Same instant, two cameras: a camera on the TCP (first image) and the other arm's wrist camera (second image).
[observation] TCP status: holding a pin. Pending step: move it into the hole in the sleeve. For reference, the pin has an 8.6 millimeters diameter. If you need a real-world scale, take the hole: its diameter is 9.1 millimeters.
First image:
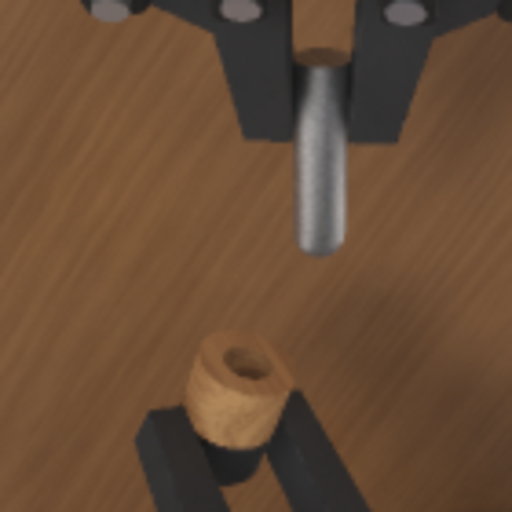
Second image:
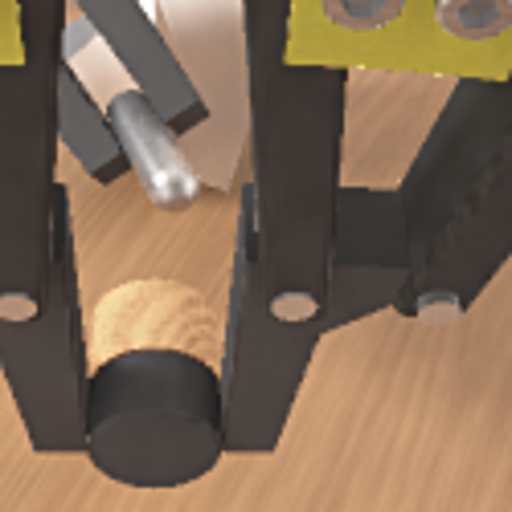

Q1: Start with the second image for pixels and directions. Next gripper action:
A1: Tilt the pin's rear end 15° right and 8° to the near side, pivoting on its leading end. Move the pin 4.3 mm left and 2.1 mm to the far side. Then guide it straight in.
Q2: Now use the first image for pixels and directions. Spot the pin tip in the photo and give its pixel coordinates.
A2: (318, 253)
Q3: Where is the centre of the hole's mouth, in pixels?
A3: (247, 362)
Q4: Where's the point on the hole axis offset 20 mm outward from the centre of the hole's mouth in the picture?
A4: (280, 273)
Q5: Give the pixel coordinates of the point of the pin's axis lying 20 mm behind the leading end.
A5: (320, 144)
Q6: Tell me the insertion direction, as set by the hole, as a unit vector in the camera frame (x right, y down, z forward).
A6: [-0.31, 0.79, 0.52]
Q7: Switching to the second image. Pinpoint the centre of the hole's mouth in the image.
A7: (154, 322)
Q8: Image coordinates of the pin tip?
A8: (181, 200)
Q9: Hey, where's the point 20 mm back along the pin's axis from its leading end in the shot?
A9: (149, 144)
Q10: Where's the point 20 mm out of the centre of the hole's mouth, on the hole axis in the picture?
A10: (154, 232)
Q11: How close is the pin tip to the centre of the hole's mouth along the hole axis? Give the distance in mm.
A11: 25.6 mm
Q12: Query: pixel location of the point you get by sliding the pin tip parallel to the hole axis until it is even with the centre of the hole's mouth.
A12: (184, 312)
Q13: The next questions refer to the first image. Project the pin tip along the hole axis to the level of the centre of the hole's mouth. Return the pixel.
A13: (273, 367)
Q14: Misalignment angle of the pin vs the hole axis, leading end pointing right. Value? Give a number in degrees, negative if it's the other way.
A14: 17
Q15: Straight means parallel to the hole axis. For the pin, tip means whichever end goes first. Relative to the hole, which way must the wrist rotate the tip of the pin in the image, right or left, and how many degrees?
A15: Left, 17 degrees
